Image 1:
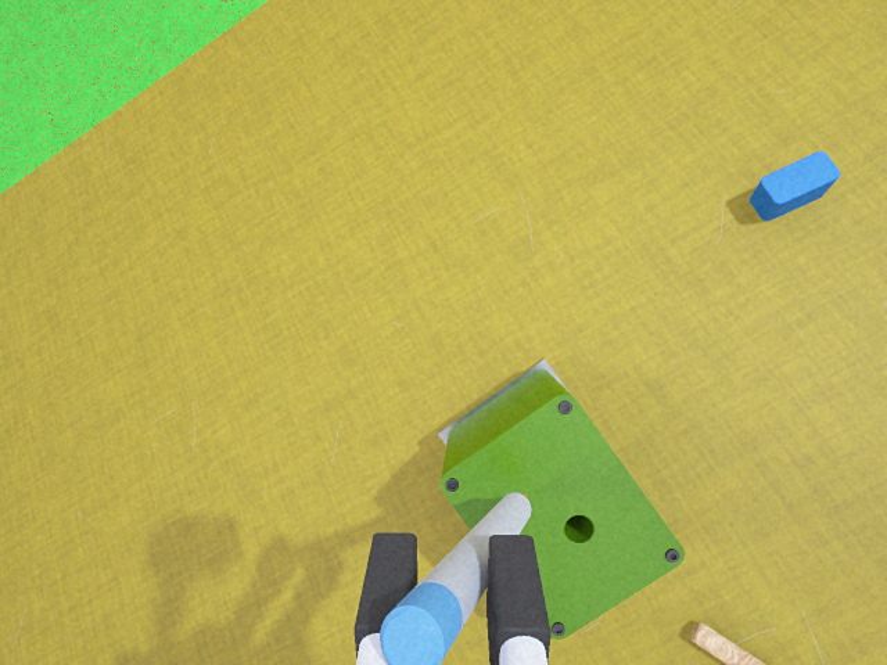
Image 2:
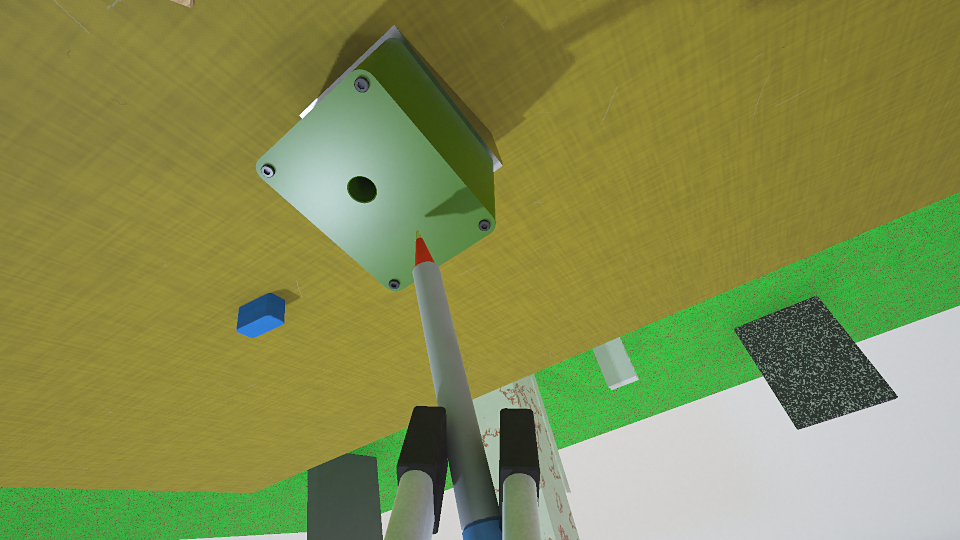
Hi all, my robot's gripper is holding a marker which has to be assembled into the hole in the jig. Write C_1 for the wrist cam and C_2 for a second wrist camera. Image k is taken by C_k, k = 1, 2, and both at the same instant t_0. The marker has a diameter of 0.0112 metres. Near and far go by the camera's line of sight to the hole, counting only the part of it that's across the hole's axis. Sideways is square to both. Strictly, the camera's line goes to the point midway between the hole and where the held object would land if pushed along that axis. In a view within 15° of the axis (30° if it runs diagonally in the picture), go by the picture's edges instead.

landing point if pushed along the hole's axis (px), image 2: [419, 222]
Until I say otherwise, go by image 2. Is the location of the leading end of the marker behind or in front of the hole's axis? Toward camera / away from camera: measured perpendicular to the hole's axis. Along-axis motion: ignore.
behind
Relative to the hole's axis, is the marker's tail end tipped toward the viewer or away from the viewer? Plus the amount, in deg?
4° away
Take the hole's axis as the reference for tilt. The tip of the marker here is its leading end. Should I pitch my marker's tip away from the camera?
Yes.
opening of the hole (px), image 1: [579, 529]
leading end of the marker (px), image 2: [417, 231]
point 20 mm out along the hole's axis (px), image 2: [350, 212]
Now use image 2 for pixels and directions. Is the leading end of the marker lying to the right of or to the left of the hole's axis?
right
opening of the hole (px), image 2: [362, 189]
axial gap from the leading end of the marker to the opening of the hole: 7.3 mm
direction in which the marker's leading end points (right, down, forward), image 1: [0.29, 0.12, 0.95]
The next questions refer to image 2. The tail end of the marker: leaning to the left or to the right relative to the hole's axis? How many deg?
18° right
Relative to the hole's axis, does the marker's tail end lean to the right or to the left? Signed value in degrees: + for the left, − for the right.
-18
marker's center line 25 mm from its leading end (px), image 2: [426, 271]
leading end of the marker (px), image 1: [525, 496]
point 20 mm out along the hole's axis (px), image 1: [590, 554]
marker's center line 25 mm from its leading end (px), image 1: [515, 508]
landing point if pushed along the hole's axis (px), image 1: [523, 489]
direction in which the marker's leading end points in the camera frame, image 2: [-0.24, -0.72, 0.65]
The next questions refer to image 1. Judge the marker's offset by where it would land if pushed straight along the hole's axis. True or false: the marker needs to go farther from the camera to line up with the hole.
True
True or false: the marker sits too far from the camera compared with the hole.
False
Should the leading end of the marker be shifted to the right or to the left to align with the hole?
right
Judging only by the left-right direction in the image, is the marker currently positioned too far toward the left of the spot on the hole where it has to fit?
Yes
